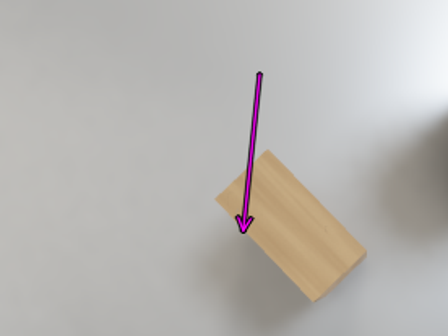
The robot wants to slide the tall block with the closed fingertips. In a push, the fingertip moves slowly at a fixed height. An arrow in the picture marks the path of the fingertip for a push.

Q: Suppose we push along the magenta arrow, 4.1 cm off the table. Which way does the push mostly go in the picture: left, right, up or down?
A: down

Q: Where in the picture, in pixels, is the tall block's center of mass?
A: (300, 231)

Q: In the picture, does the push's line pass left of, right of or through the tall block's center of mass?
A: Left of it

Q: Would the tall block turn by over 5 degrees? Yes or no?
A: Yes
